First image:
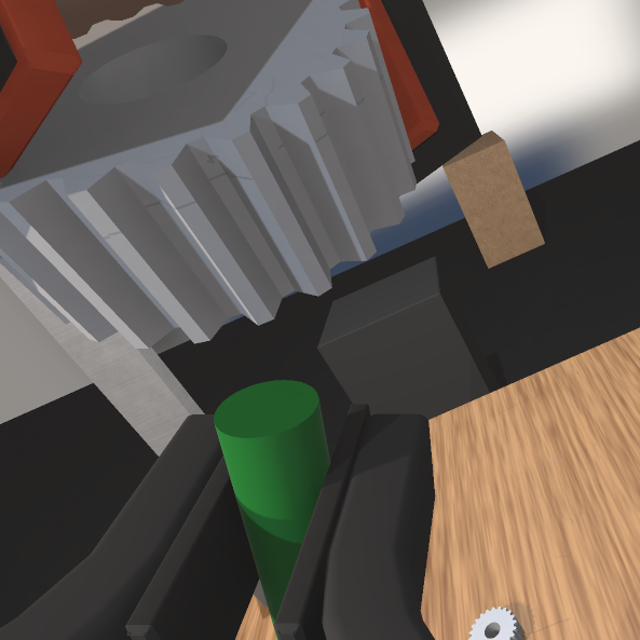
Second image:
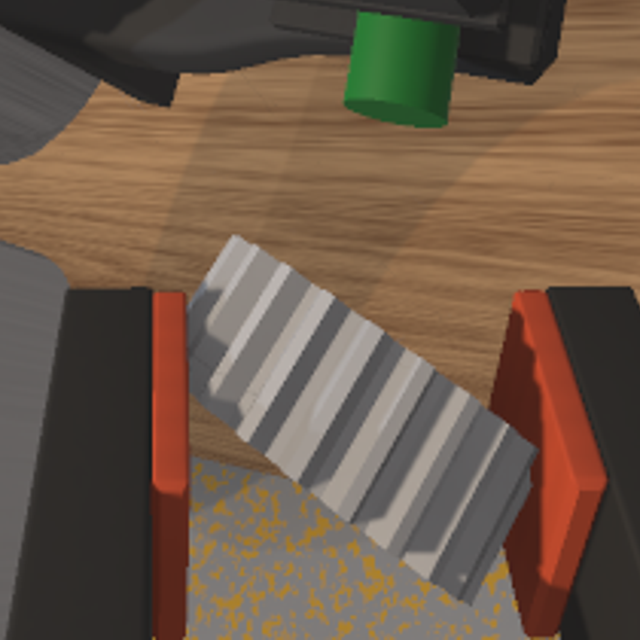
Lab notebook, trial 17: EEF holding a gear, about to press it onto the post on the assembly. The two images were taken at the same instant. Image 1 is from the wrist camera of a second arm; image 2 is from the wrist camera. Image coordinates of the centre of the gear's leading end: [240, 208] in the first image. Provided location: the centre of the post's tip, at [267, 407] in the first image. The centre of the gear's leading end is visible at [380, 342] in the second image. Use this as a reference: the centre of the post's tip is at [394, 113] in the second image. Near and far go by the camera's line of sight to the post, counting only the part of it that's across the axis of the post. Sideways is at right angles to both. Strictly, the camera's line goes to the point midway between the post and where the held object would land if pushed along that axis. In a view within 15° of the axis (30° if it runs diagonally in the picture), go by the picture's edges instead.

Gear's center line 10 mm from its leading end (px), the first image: [158, 73]
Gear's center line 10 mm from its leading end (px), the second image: [307, 468]
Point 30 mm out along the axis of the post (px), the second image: [328, 542]
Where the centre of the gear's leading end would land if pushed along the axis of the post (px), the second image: [413, 118]
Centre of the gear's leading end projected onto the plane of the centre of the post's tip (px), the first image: [281, 397]

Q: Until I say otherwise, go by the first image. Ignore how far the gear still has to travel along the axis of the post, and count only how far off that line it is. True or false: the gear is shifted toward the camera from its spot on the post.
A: False

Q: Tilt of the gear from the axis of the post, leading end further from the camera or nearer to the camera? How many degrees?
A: 15° further

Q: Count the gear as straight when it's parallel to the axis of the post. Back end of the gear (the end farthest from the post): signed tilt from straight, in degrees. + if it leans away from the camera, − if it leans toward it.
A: -15°

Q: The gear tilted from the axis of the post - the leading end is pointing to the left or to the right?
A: Right

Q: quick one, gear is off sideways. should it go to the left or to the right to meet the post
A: to the left

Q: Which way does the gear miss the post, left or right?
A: right
